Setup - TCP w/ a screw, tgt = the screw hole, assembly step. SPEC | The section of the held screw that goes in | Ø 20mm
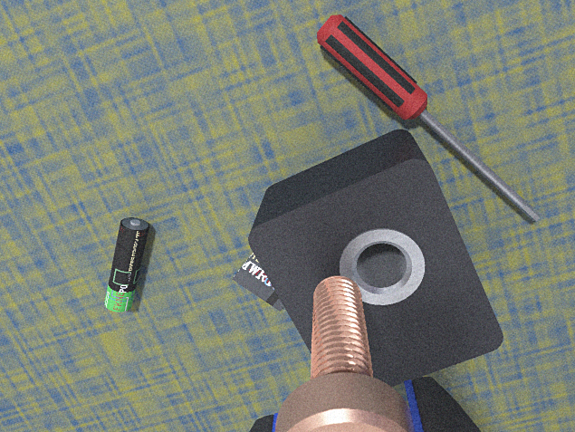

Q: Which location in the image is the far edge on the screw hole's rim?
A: [383, 290]
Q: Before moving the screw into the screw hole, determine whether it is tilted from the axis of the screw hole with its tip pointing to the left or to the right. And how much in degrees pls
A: 1.5 degrees left
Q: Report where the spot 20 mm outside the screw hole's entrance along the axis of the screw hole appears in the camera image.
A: [386, 294]
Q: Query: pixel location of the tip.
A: [337, 296]
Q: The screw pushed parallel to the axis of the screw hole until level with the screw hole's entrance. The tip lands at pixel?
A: [337, 283]
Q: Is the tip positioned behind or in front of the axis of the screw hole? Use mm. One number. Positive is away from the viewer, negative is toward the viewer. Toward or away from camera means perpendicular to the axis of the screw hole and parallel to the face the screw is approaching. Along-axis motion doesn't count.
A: +5.9
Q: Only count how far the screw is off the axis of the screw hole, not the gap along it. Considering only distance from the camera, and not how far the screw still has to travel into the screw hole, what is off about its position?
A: It is too far from the camera
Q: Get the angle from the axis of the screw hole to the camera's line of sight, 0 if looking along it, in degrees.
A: 29.2
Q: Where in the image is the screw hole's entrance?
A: [381, 268]
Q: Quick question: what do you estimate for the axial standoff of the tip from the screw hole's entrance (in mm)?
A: 9.4
